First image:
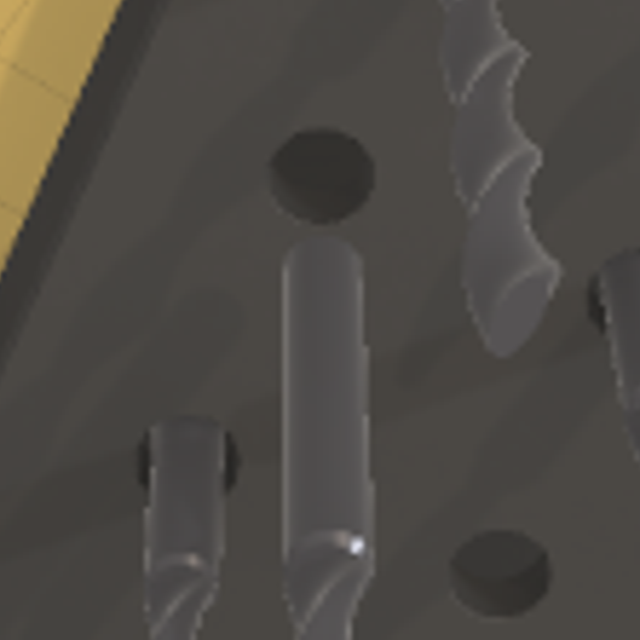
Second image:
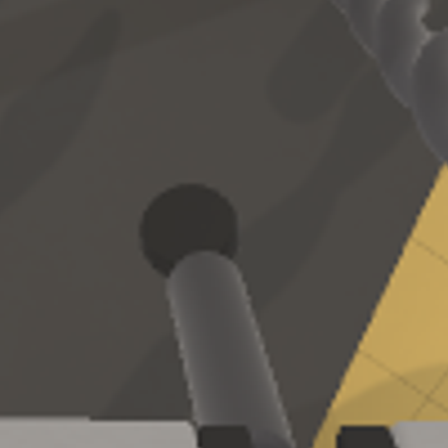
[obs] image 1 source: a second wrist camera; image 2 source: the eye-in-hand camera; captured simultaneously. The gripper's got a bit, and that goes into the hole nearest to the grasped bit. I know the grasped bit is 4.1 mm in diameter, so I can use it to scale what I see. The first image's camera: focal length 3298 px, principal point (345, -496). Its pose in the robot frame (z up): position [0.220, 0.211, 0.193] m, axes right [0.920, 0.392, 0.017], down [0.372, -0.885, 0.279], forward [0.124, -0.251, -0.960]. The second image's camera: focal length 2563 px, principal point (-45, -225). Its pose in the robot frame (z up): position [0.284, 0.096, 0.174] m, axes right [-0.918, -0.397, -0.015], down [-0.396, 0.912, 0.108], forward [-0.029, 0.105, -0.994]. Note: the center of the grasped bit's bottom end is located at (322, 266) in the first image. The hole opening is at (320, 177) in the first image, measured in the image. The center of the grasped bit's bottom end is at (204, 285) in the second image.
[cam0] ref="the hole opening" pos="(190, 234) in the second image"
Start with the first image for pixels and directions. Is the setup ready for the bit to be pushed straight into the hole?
Yes. It's lined up and straight, so push it straight in.
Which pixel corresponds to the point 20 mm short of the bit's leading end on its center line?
(326, 479)
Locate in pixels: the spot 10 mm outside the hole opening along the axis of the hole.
(322, 268)
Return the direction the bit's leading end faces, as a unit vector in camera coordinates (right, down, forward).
[-0.02, -0.28, 0.96]
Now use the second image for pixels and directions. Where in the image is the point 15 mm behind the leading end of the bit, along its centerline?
(229, 379)
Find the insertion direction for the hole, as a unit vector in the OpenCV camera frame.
[0.01, -0.11, 0.99]
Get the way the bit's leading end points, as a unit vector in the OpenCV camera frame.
[0.01, -0.11, 0.99]
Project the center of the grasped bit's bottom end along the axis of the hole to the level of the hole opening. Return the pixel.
(191, 234)
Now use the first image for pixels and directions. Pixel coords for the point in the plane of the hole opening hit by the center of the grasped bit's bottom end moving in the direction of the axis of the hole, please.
(320, 177)
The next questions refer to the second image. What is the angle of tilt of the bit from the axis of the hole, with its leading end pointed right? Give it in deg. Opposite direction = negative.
0.0
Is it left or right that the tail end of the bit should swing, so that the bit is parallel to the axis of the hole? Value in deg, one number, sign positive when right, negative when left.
0.0
